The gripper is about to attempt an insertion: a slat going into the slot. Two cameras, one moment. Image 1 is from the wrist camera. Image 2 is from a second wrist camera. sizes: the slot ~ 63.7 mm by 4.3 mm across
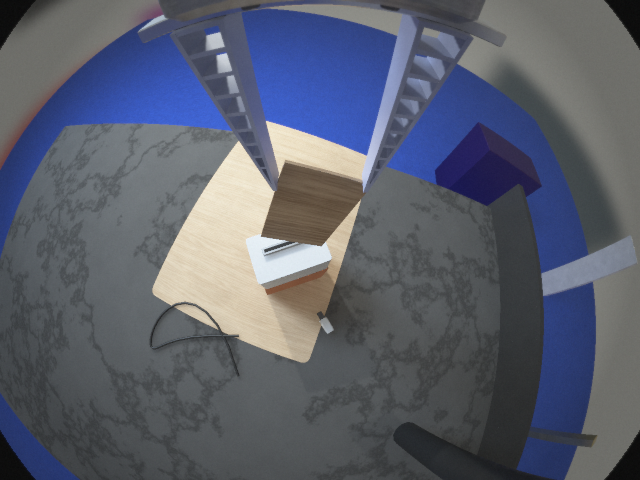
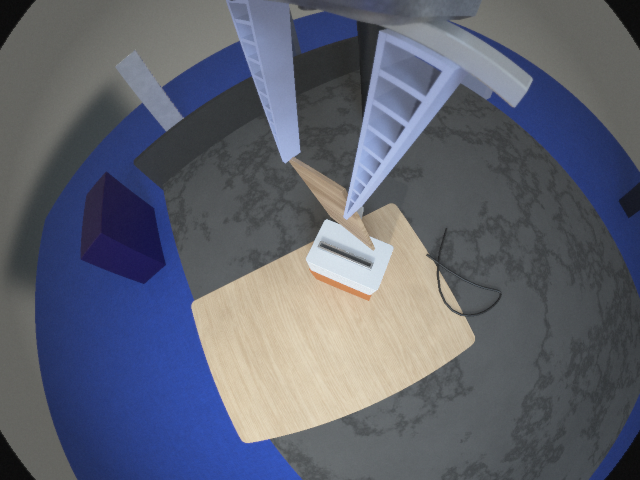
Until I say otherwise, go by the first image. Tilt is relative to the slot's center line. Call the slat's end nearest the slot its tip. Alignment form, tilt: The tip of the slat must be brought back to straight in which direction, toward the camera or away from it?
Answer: The tip must be brought back 7° away from the camera.
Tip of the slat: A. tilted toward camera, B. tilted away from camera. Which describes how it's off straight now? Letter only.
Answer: A
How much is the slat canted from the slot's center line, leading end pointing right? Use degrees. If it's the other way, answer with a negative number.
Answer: -18
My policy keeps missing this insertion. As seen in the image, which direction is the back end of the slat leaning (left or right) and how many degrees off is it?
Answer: Right, 18 degrees
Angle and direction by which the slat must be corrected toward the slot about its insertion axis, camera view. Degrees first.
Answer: 22° counterclockwise
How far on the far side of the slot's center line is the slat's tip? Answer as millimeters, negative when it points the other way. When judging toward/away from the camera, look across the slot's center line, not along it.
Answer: -12.3
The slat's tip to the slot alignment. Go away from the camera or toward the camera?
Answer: away
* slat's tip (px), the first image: (292, 240)
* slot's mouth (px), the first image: (289, 242)
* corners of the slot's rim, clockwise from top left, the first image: (263, 249), (314, 232), (315, 235), (264, 252)
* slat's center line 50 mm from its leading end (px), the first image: (307, 212)
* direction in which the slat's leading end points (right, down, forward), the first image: [-0.36, 0.46, 0.82]
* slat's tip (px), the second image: (351, 231)
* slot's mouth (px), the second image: (345, 254)
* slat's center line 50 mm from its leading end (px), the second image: (335, 206)
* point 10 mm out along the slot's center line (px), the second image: (345, 252)
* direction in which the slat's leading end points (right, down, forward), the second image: [0.38, 0.39, 0.84]
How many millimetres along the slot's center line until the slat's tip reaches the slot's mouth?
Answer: Can't tell exactly at this size: roughly 26 to 55 mm. A closer look would settle it.
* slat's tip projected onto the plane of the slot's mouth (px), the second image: (349, 245)
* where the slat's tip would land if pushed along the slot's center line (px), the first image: (293, 252)
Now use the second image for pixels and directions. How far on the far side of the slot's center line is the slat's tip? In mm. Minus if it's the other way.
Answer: 12.3
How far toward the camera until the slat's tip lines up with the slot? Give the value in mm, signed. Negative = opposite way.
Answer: 12.3
